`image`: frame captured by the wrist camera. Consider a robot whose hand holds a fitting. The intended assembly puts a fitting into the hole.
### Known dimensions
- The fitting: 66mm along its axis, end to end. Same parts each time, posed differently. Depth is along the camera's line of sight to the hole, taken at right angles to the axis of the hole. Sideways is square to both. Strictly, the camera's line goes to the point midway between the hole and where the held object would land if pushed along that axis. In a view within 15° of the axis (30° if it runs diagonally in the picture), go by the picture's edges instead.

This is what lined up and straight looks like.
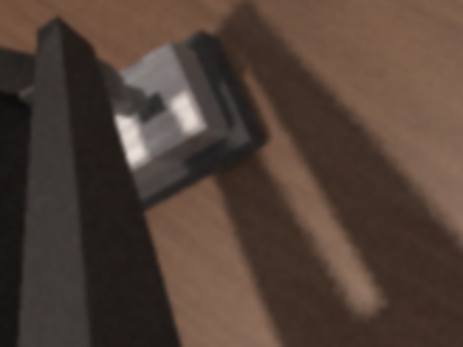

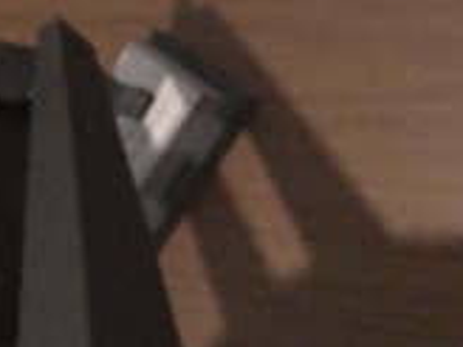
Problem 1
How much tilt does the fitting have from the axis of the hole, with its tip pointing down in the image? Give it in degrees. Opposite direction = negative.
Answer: 0.0

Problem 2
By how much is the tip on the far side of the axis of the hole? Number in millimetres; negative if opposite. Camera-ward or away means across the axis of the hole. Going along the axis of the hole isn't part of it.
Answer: 0

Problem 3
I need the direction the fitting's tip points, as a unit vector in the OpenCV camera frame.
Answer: [0.59, 0.12, 0.80]

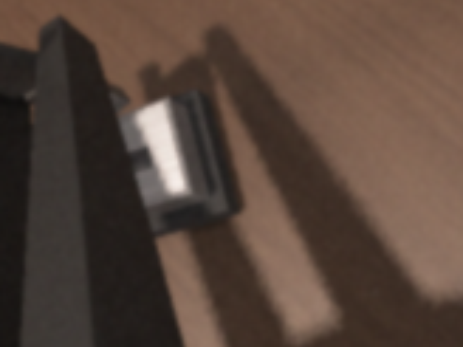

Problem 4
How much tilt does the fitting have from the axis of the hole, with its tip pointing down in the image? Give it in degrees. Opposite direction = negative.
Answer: -3.5

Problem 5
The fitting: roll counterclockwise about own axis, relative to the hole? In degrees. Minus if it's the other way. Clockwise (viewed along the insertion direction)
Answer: +20.5

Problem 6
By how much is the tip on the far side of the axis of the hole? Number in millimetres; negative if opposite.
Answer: +7

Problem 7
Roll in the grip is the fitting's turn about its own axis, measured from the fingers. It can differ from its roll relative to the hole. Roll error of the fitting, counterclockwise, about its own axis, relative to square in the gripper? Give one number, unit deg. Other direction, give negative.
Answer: +10.7

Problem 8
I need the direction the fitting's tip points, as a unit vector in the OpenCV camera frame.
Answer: [0.48, 0.12, 0.87]

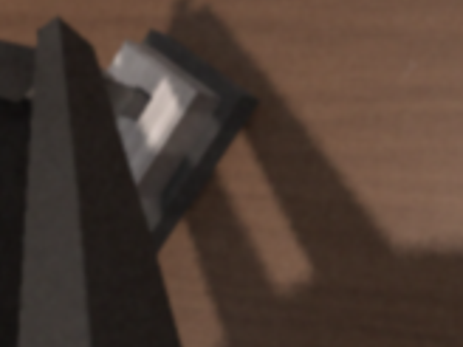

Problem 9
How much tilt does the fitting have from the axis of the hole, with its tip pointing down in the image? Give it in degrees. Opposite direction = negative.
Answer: 0.0

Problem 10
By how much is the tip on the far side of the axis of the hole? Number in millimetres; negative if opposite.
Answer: 0

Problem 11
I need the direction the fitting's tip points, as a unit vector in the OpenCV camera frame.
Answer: [0.60, 0.13, 0.79]

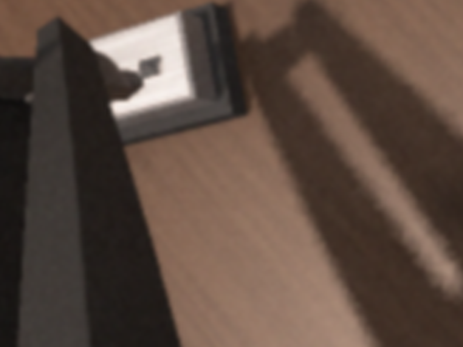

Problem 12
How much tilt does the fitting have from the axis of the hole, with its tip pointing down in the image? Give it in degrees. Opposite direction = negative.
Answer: -3.6

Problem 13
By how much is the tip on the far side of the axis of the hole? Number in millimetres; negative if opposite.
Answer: -10

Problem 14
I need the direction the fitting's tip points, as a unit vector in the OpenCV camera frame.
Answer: [0.57, 0.02, 0.82]

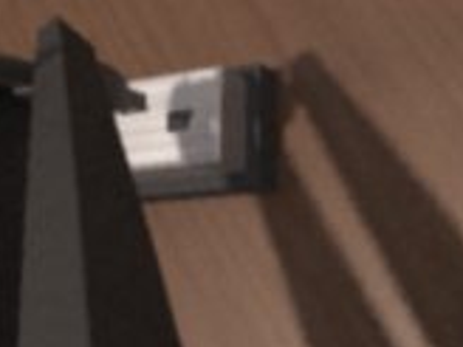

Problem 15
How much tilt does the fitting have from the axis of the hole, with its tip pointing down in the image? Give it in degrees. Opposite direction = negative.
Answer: -4.4

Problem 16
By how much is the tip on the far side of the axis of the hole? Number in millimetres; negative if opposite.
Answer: +1

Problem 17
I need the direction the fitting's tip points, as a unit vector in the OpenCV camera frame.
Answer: [0.60, 0.13, 0.79]

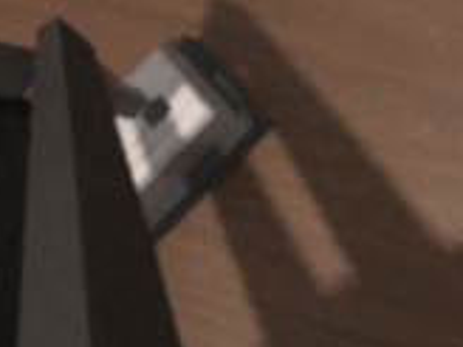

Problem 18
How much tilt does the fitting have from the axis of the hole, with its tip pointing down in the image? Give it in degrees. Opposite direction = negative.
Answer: +0.2

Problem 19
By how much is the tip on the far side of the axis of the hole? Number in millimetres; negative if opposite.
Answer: 0

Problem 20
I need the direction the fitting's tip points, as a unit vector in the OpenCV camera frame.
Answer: [0.60, 0.14, 0.79]

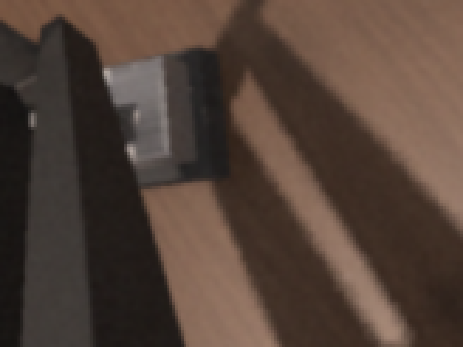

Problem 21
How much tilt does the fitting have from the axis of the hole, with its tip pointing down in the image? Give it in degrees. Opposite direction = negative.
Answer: +13.4

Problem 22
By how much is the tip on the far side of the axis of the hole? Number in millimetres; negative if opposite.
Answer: -1

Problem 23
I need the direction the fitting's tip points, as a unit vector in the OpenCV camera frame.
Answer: [0.53, 0.34, 0.78]
